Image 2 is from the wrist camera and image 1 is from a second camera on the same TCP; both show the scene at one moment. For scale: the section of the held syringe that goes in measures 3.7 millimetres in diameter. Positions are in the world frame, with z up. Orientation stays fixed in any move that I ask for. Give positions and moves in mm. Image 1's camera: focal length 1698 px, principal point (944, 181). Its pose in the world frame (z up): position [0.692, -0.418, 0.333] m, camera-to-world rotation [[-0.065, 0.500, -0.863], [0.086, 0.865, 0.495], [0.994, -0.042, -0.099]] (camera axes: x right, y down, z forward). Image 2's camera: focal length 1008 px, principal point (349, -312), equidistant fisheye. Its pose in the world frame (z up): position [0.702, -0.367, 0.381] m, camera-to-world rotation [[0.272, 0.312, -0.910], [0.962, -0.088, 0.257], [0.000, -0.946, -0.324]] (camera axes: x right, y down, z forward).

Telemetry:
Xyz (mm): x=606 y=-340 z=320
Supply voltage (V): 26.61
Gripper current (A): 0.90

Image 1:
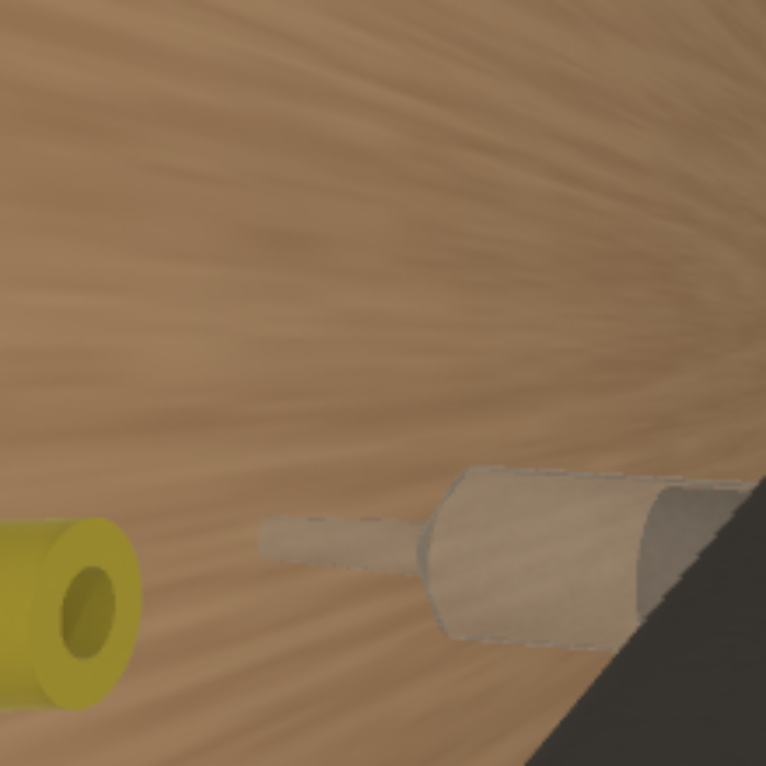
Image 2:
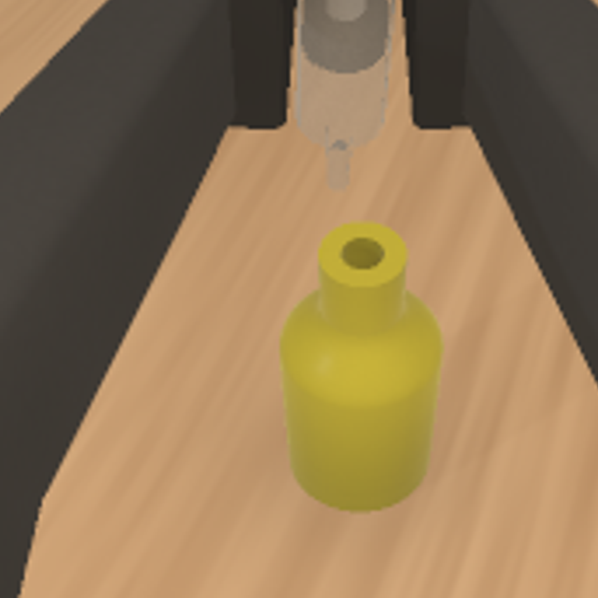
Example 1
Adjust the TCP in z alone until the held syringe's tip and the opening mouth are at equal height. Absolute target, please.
x=606 y=-340 z=308

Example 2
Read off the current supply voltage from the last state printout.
26.61 V
